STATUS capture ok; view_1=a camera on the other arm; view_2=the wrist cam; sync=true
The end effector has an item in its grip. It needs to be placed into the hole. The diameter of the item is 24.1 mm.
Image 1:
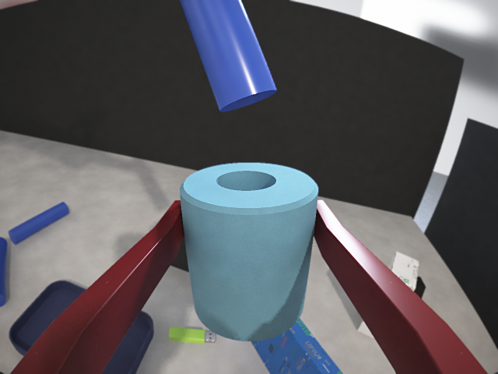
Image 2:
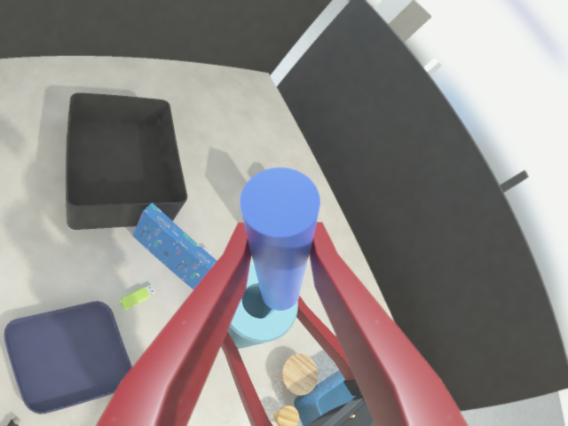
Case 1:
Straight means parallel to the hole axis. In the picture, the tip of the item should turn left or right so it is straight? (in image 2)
left
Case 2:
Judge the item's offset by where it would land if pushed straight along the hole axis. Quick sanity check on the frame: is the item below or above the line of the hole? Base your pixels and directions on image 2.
Below
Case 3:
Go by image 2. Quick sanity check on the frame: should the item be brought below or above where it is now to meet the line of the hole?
Above
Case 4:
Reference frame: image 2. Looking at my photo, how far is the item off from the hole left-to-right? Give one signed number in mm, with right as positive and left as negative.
+2 mm
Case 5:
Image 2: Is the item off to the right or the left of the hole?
It's off to the right.
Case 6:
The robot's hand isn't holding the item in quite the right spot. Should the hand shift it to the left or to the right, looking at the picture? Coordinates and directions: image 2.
It should shift it to the left.
